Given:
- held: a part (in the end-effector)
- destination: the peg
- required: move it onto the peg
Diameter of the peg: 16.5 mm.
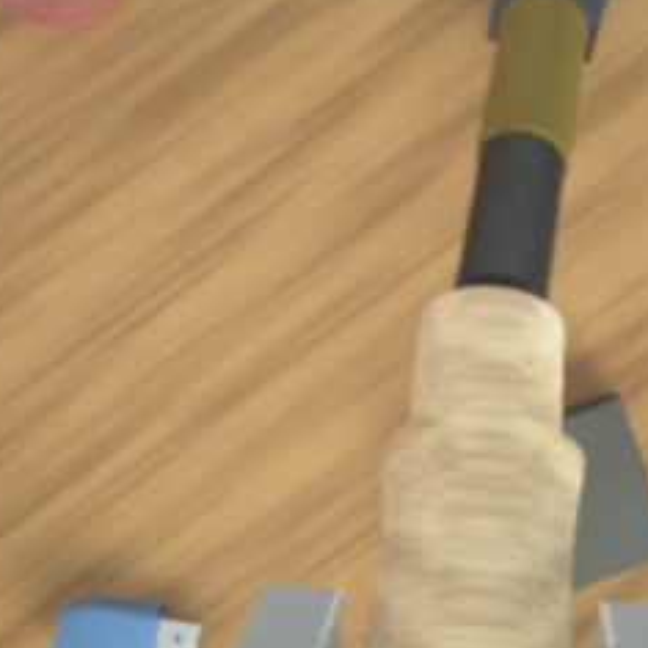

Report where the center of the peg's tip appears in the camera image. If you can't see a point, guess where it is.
(499, 304)
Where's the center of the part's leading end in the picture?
(492, 326)
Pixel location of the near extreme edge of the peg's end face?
(504, 274)
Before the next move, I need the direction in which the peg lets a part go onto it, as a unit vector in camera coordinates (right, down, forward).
[0.08, -0.83, 0.56]
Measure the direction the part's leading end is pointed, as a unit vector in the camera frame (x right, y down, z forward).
[0.01, -0.87, 0.50]
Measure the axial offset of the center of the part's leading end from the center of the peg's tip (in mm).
8
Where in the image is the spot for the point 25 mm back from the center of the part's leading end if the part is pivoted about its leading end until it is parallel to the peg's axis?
(471, 457)
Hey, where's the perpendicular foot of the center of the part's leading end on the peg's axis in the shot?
(493, 342)
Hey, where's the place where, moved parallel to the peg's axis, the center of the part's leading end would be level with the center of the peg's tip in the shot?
(499, 287)
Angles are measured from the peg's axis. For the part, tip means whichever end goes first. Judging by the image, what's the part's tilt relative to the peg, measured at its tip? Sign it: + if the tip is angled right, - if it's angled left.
-4°
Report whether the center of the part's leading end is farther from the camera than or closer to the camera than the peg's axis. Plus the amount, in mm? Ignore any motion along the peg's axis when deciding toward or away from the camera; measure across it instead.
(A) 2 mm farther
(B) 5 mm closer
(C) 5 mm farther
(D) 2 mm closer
B
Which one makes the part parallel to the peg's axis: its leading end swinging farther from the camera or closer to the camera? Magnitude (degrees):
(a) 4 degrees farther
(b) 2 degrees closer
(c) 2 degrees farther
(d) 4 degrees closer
a
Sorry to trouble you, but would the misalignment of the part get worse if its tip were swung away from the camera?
No
